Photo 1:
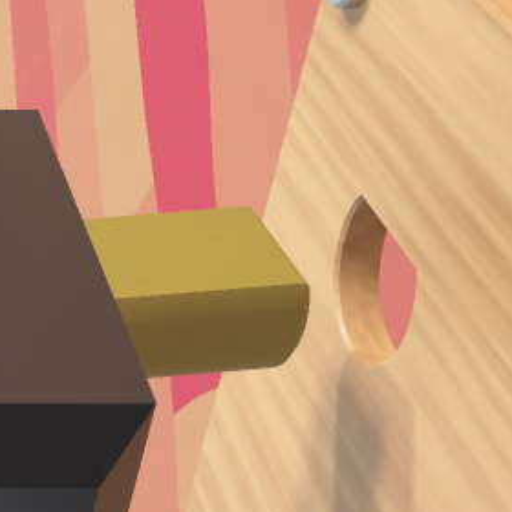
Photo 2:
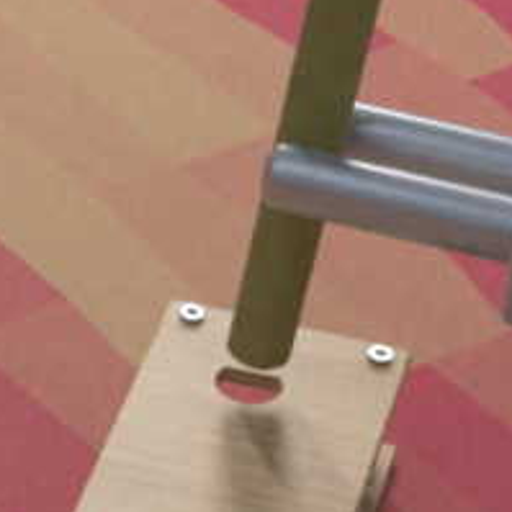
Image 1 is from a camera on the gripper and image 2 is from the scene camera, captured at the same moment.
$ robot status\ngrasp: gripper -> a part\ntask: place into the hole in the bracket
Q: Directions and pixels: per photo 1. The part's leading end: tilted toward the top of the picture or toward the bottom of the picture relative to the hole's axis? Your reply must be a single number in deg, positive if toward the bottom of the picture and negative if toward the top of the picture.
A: -4.6
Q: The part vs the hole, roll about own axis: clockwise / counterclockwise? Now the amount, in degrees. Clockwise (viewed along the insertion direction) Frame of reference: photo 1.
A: Clockwise, 2.3°
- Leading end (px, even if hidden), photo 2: (258, 351)
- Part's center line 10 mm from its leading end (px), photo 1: (141, 293)
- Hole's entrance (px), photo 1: (372, 277)
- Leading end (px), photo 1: (274, 282)
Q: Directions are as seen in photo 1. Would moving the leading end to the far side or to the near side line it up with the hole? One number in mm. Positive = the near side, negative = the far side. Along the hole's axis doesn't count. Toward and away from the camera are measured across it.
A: -1
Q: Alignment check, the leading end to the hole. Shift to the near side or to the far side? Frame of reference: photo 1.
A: Far side
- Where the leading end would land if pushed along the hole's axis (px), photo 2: (253, 384)
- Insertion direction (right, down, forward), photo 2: [-0.08, 0.76, 0.65]
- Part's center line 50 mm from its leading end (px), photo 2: (310, 136)
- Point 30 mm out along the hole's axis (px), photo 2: (266, 252)
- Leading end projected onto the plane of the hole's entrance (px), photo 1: (377, 282)
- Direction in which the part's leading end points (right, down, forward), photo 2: [-0.16, 0.71, 0.68]
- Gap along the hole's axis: 8 mm
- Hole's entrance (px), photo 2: (249, 383)
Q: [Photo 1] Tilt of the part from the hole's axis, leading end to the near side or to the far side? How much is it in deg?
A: Far side, 3.3°
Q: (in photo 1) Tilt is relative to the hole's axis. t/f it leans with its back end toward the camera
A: true
